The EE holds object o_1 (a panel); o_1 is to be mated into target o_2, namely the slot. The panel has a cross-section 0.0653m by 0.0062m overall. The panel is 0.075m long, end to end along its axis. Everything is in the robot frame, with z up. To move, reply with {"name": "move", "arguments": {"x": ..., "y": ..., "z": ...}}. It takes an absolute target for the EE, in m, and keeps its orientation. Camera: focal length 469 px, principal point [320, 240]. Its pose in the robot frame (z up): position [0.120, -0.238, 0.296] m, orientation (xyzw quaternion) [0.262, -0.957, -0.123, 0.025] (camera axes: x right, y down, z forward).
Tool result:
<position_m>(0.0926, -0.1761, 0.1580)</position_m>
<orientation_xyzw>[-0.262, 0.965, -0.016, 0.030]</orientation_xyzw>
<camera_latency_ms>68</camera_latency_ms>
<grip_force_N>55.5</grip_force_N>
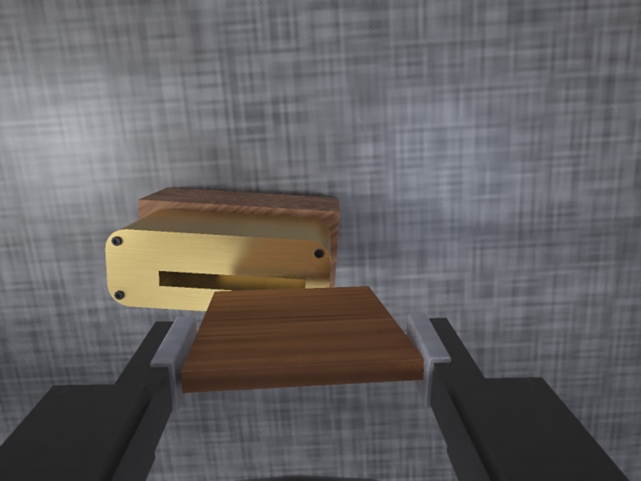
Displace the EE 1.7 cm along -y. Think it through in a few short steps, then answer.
Now at (0.0926, -0.1761, 0.1580)
Move by (0.0000, -0.0170, 0.0000)
x: 0.0926 + 0.0000 = 0.0926
y: -0.1761 - 0.0170 = -0.1931
z: 0.1580 + 0.0000 = 0.1580
Final answer: {"name": "move", "arguments": {"x": 0.0926, "y": -0.1931, "z": 0.1580}}
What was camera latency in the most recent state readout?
68 ms
